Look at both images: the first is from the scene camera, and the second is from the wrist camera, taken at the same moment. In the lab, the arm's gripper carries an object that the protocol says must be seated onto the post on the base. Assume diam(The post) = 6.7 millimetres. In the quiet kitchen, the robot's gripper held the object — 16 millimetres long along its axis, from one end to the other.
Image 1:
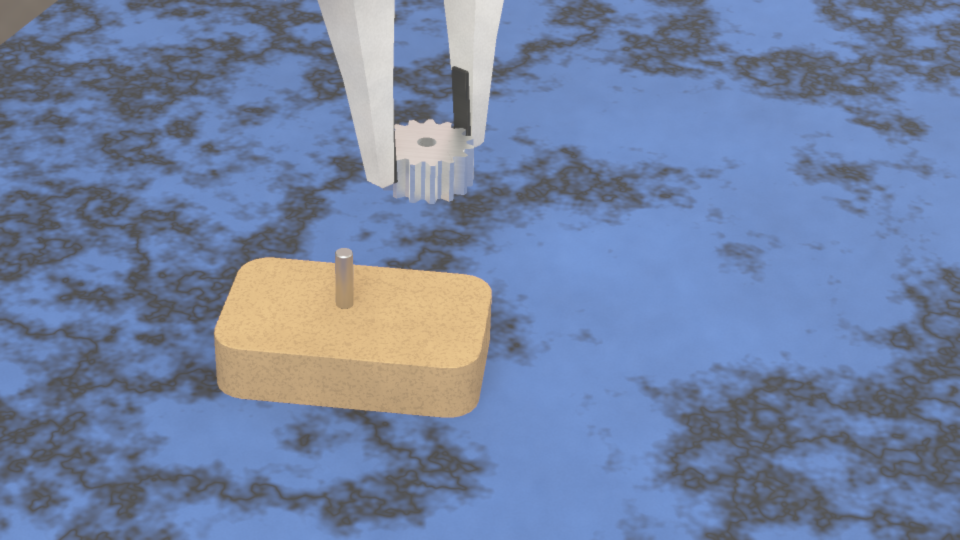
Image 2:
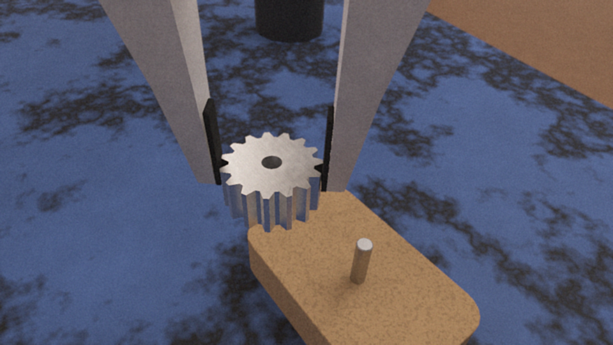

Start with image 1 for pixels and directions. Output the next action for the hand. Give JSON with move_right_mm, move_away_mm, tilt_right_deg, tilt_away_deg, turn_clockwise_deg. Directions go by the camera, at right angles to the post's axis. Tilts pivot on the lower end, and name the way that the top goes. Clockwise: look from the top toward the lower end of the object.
{"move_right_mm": -30.4, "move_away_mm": -20.7, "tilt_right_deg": 0, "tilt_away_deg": 0, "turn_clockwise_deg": 0}
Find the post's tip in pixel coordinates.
[343, 252]
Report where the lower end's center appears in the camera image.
[426, 179]
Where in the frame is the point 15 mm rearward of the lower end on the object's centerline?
[426, 144]
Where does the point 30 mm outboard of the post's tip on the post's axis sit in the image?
[343, 182]
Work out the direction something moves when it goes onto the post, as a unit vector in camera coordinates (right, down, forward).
[-0.03, 0.83, 0.55]
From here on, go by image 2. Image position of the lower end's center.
[272, 195]
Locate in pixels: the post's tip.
[364, 243]
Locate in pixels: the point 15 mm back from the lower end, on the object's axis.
[271, 164]
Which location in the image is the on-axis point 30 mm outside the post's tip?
[377, 188]
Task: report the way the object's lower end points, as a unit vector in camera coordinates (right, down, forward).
[-0.04, 0.75, 0.66]
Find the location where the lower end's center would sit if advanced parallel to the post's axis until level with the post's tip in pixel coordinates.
[273, 229]
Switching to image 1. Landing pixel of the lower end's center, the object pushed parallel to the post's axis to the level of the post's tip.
[425, 222]
